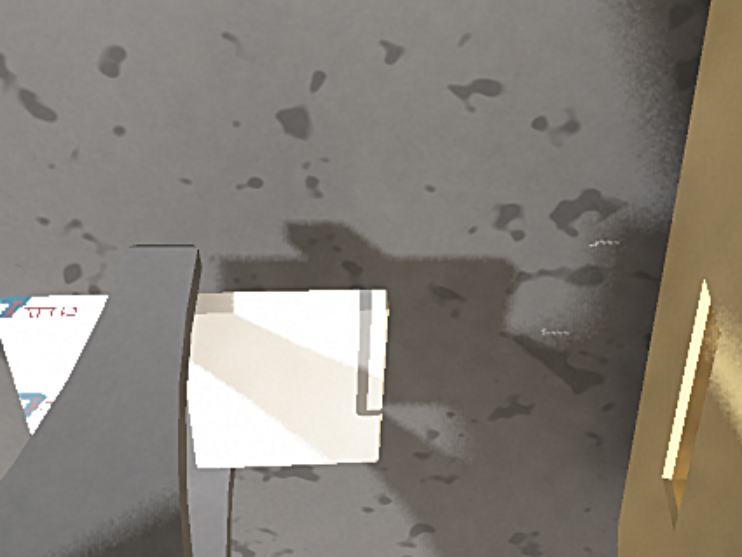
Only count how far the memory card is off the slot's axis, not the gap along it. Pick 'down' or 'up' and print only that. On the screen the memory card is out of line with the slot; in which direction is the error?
up
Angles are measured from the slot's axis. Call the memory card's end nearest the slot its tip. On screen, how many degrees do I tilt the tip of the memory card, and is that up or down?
1.7°, down
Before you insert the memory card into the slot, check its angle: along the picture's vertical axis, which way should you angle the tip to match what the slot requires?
Down
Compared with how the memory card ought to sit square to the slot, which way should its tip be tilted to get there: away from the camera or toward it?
Toward it
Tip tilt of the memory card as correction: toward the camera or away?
As correction, the tip should be tilted 5.6° toward the camera.
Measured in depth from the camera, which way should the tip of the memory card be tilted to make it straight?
Toward the camera
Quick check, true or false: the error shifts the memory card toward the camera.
False
